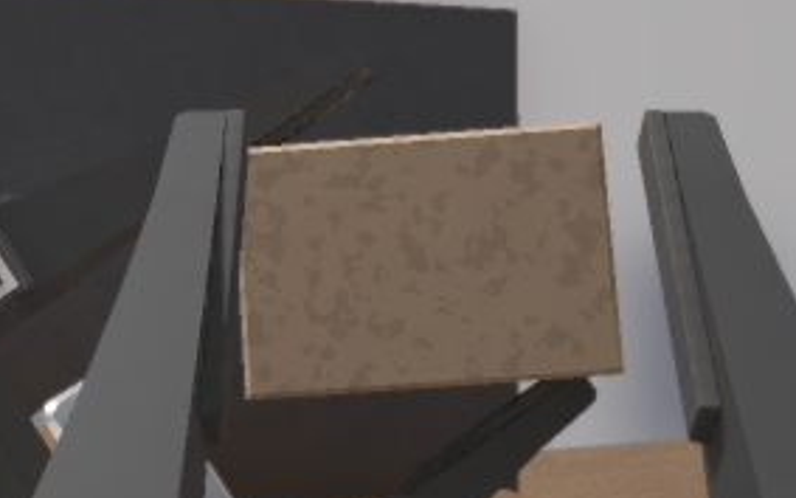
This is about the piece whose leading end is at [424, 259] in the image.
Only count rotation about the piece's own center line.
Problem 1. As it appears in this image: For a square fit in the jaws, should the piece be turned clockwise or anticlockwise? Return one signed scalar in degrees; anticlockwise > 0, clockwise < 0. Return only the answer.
31
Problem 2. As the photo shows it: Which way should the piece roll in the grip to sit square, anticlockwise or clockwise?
Anticlockwise
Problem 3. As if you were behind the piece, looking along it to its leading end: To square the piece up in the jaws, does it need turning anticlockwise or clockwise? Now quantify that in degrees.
Clockwise, 31 deg
